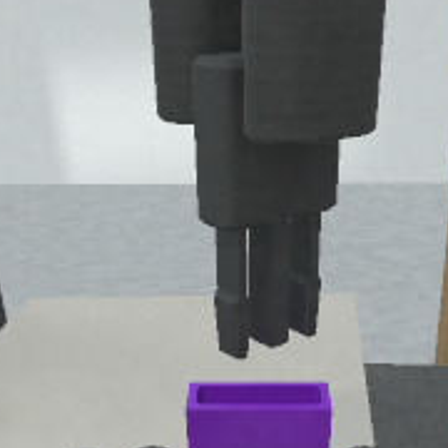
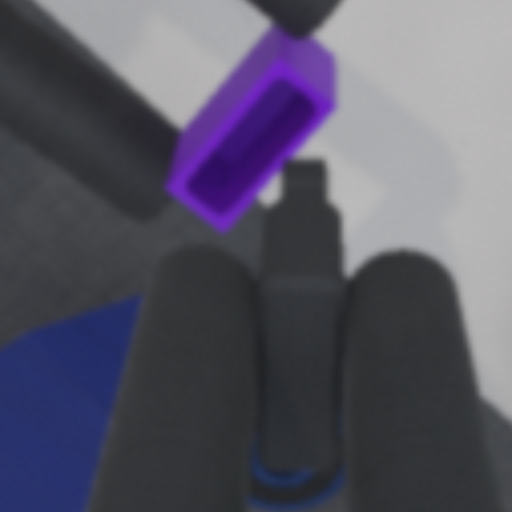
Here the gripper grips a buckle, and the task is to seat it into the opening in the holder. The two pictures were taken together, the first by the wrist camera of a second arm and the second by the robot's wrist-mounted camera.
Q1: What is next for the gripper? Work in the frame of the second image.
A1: Twist the buckle 40 degrees clockwise, as seen from its back end. Move the buckle 7.6 mm left and 7.6 mm towards the camera. Then push it straight in.
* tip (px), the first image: [268, 342]
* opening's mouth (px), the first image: [258, 394]
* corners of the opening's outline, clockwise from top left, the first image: [197, 385], [319, 385], [322, 404], [194, 404]
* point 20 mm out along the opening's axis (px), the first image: [258, 271]
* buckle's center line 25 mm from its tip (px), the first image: [269, 185]
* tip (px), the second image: [303, 220]
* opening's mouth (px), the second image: [250, 148]
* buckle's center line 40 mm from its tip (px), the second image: [299, 371]
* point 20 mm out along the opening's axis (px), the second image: [242, 206]
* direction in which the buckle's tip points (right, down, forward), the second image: [0.03, -0.51, 0.86]
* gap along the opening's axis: 4.7 mm
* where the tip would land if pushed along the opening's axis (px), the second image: [303, 207]
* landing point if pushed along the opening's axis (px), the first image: [268, 367]
